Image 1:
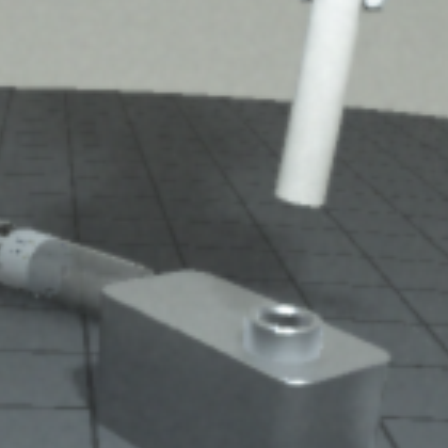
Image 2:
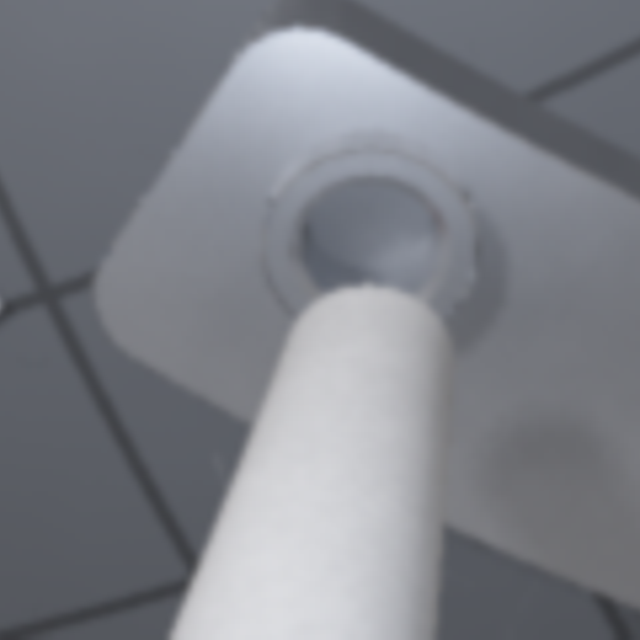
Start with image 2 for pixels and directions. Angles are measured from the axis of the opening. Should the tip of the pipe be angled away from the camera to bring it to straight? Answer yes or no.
yes

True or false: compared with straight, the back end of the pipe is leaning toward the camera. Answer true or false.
false

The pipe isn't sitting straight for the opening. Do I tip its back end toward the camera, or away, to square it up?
Toward

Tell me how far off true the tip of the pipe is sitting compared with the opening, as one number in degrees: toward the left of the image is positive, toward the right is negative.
-4°

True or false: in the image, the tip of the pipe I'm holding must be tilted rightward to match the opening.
False

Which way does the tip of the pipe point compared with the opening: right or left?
Right
